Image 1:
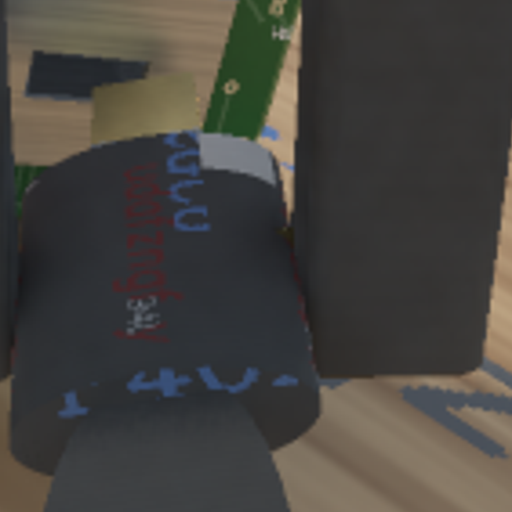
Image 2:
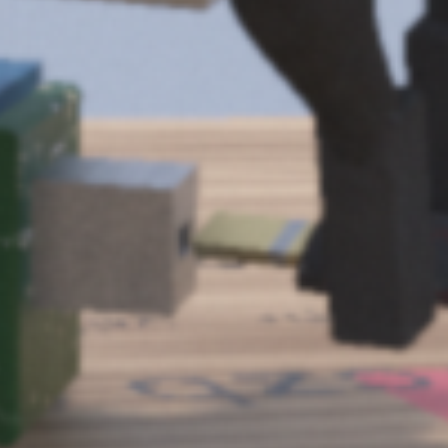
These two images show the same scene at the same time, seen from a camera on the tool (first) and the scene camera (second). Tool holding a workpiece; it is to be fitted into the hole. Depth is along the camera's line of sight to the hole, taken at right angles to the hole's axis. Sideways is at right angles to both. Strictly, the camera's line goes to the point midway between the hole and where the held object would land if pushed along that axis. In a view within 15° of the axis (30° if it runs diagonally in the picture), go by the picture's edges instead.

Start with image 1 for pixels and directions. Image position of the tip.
(144, 92)
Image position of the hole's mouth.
(87, 79)
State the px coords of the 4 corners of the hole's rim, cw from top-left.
(35, 54), (146, 64), (136, 103), (27, 94)
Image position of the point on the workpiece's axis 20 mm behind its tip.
(154, 254)
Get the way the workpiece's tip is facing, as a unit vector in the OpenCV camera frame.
[-0.02, -0.54, 0.84]
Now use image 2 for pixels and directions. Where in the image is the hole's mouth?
(185, 239)
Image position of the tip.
(204, 234)
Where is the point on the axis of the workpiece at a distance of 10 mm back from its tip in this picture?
(298, 244)
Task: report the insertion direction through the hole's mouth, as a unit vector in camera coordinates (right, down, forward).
[-1.00, -0.06, -0.04]
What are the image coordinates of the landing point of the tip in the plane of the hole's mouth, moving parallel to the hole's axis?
(190, 233)
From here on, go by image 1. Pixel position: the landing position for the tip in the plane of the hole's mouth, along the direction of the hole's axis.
(138, 82)
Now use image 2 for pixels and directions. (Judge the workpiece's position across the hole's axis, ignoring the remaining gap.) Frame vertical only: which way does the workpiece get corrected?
Toward the bottom
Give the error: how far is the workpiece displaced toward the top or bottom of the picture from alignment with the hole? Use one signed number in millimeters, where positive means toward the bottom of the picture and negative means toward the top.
-0.7 mm
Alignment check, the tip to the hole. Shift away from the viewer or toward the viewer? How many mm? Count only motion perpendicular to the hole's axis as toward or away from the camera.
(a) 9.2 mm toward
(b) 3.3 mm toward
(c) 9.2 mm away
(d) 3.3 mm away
b
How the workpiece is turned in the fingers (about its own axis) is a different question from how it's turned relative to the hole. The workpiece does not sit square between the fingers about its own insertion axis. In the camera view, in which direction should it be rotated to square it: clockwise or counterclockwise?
Clockwise
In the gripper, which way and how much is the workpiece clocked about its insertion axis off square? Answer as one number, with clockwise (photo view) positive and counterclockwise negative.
-9°
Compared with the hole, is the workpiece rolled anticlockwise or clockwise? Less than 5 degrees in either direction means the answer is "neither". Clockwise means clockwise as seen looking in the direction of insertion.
Anticlockwise
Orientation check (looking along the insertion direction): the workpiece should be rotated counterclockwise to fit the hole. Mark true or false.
False
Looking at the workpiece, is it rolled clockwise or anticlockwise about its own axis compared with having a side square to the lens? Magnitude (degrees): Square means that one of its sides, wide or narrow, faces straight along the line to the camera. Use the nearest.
Can't tell exactly from this view: probably between 16 degrees anticlockwise and 49 degrees anticlockwise. A closer look or another angle would help.
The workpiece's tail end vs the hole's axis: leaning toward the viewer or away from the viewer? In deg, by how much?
16 degrees toward
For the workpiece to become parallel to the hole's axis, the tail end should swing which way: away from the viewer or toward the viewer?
Away
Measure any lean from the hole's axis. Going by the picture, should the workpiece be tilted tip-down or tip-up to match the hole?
tip-down
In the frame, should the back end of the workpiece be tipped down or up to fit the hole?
up
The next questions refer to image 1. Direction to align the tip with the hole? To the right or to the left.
Left
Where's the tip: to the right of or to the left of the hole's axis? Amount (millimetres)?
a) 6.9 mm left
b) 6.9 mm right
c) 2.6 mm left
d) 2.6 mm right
d
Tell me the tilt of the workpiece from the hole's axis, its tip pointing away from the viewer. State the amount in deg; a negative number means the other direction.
+11
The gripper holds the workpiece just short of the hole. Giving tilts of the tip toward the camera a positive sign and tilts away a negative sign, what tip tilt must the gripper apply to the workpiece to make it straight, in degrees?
+11°
